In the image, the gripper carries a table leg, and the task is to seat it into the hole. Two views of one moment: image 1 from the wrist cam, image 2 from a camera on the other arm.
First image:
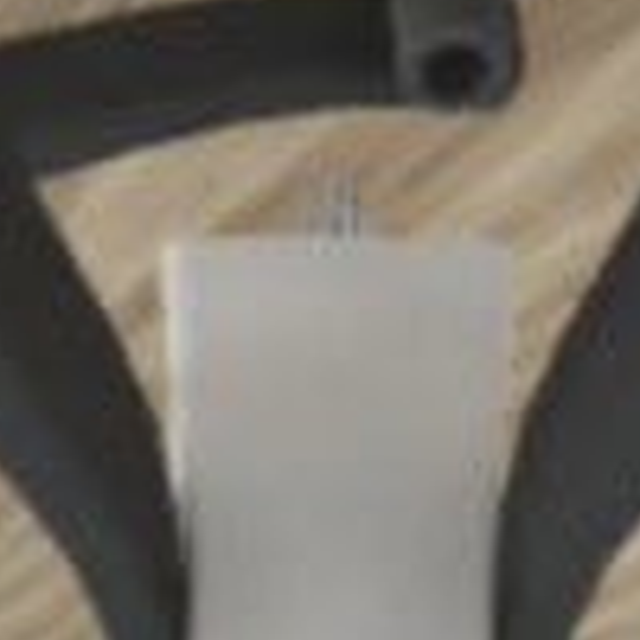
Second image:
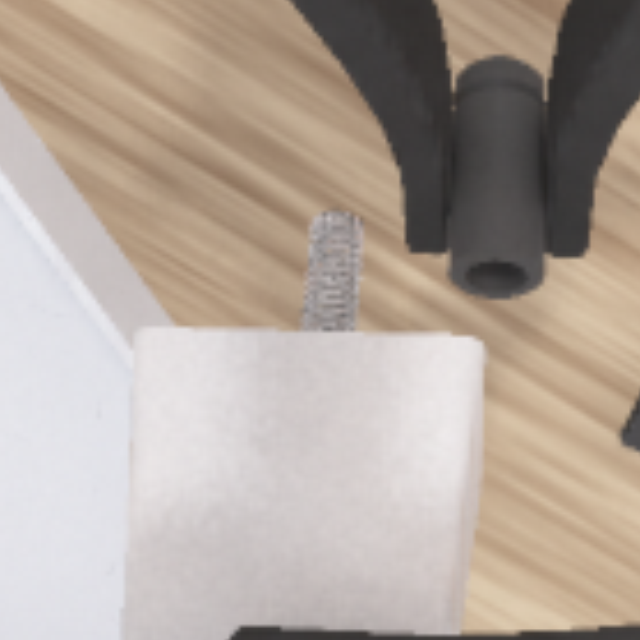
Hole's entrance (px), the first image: (454, 73)
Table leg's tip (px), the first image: (332, 203)
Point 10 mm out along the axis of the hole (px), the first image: (459, 141)
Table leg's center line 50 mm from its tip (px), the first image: (337, 587)
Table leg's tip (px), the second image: (338, 223)
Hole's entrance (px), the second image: (496, 277)
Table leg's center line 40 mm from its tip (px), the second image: (305, 581)
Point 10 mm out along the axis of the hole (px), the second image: (495, 355)
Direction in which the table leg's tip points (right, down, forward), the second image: [0.05, -0.82, 0.57]
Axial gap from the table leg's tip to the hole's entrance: 0.2 mm
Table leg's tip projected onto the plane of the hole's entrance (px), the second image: (338, 222)
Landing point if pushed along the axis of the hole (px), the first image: (332, 202)
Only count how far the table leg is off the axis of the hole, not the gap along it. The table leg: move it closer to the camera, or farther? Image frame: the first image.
Closer
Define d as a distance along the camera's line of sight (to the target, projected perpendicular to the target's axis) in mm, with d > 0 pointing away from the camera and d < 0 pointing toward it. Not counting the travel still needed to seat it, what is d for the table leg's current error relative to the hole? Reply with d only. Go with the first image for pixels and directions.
16.4
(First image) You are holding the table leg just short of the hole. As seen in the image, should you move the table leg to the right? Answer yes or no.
Yes
